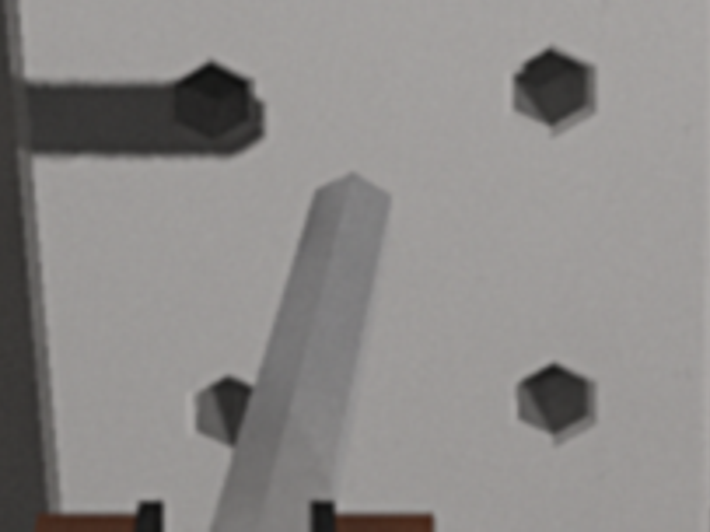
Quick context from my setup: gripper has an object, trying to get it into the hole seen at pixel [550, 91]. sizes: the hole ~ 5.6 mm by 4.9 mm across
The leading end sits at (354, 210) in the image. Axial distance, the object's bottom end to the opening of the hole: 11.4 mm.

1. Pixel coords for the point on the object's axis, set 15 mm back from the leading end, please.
(315, 361)
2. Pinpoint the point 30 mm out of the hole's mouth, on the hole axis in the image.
(650, 381)
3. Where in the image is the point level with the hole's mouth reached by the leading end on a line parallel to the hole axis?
(347, 118)
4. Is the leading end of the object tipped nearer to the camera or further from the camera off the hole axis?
further
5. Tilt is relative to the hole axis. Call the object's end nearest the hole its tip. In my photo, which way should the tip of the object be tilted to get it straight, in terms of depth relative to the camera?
Toward the camera
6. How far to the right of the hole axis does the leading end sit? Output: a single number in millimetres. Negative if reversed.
-13.2
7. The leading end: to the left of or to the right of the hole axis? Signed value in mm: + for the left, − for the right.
13.2
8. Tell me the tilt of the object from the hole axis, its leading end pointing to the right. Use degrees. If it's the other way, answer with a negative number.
9
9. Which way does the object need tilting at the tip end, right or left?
Left
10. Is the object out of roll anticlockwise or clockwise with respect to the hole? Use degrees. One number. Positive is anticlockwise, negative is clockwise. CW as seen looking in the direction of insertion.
-2
